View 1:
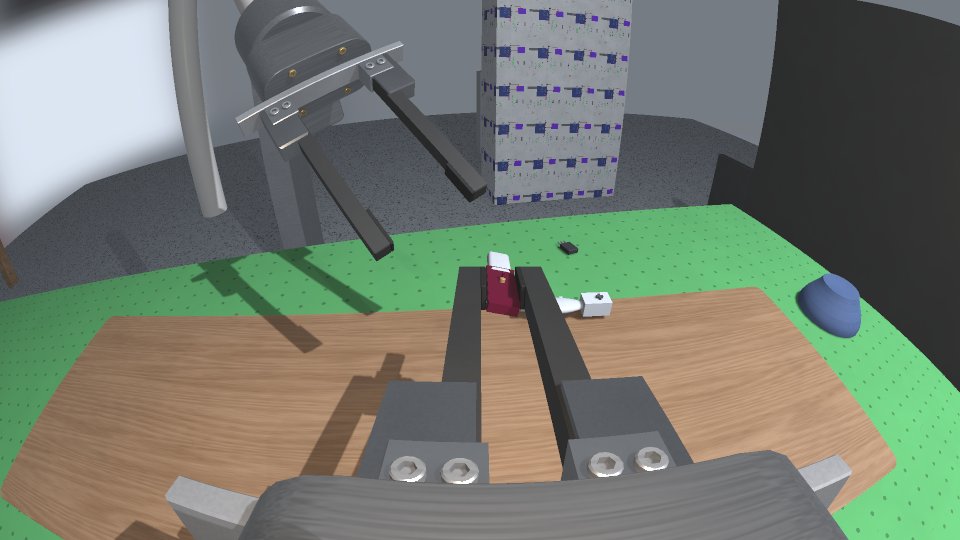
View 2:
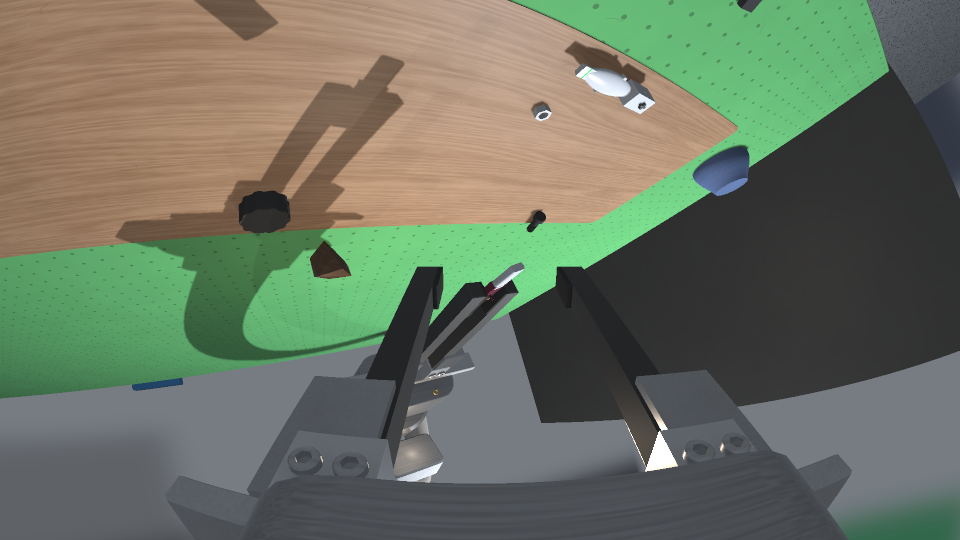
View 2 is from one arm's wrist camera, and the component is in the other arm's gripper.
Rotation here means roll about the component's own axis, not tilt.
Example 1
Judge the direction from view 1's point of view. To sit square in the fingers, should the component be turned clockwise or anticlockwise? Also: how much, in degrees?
Anticlockwise, 12°
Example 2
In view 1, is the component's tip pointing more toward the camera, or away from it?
Away
